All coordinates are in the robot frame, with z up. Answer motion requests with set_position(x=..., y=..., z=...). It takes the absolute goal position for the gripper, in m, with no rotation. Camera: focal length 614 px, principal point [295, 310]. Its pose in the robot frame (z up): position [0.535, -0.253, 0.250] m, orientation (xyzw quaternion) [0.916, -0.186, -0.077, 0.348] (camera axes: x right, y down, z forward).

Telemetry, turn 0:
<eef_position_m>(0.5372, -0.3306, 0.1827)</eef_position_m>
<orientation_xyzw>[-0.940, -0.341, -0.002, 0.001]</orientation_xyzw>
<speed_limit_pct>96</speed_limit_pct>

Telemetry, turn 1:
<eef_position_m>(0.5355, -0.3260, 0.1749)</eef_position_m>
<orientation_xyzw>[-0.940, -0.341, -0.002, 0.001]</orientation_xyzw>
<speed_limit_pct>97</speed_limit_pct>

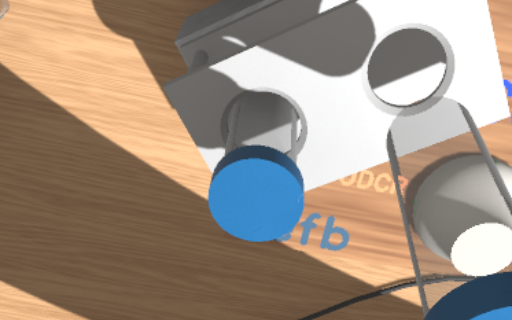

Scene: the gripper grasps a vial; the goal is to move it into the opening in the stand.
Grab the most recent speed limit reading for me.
97%

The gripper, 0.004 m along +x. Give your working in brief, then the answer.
Now at (0.5355, -0.3260, 0.1749)
Move by (0.0040, 0.0000, 0.0000)
x: 0.5355 + 0.0040 = 0.5395
y: -0.3260 + 0.0000 = -0.3260
z: 0.1749 + 0.0000 = 0.1749
=> set_position(x=0.5395, y=-0.3260, z=0.1749)

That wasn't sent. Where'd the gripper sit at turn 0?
(0.5372, -0.3306, 0.1827)

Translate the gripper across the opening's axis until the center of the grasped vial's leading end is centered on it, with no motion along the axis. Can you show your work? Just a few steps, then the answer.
Now at (0.5355, -0.3260, 0.1749)
Move by (0.0000, -0.0006, 0.0000)
x: 0.5355 + 0.0000 = 0.5355
y: -0.3260 - 0.0006 = -0.3266
z: 0.1749 + 0.0000 = 0.1749
=> set_position(x=0.5355, y=-0.3266, z=0.1749)
